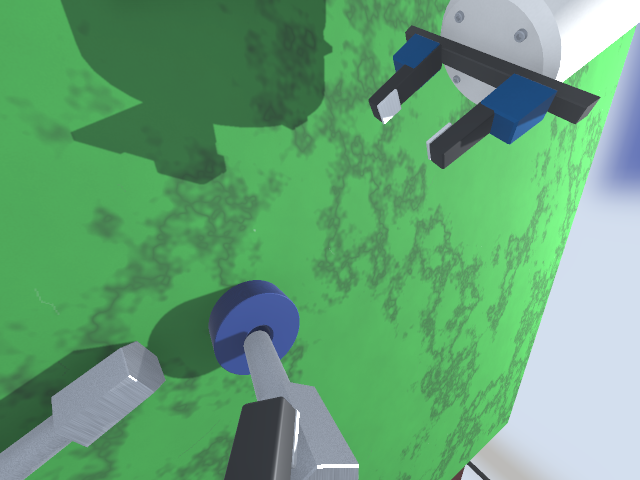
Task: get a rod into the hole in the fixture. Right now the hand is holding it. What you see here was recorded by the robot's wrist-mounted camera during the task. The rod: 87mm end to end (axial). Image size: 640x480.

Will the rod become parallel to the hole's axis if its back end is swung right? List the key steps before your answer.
Tip at (257, 342)
50 mm back along its center line: (280, 408)
If it were straight, that would be at (292, 408)
The difference has a component of 10.6 px left
At about 2.53 px/mm, that's 10.6 / 2.53 = 4.2 mm
Its back end leans asin(4.2 / 50) = 5° that way, so its tip points right
So: yes

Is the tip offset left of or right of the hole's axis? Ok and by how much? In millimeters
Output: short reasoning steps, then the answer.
Tip at (257, 342), hole at (259, 338)
Gap along the axis ≈ 6.1 mm
Pushed straight in, it lands at (254, 337)
Its miss has a component of 3.8 px left
Scale that way ≈ 1.64 px/mm
Offset = 3.8 / 1.64 = 2.3 mm
So: 2.3 mm left

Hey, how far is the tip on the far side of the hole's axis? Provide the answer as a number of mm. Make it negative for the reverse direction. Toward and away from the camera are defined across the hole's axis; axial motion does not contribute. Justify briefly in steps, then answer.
Tip at (257, 342), hole at (259, 338)
Gap along the axis ≈ 6.1 mm
Pushed straight in, it lands at (254, 337)
Its miss has a component of 4.0 px toward the camera
Scale that way ≈ 1.2 px/mm
Offset = 4.0 / 1.2 = 3.3 mm
So: -3.3

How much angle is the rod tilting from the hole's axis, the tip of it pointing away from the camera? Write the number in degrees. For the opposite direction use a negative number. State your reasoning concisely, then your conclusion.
Tip at (257, 342)
50 mm back along its center line: (280, 408)
If it were straight, that would be at (292, 408)
The difference has a component of 6.9 px toward the camera
At about 1.5 px/mm, that's 6.9 / 1.5 = 4.6 mm
Its back end leans asin(4.6 / 50) = 5° that way, so its tip points away from the camera
So: 5
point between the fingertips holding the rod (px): (298, 433)
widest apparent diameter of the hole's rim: 28 px
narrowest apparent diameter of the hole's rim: 20 px
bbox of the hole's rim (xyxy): [246, 327, 271, 350]
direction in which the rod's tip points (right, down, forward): [-0.41, -0.16, 0.90]
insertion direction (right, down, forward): [-0.51, -0.20, 0.84]
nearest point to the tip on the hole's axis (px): (262, 344)
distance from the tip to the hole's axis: 4.1 mm
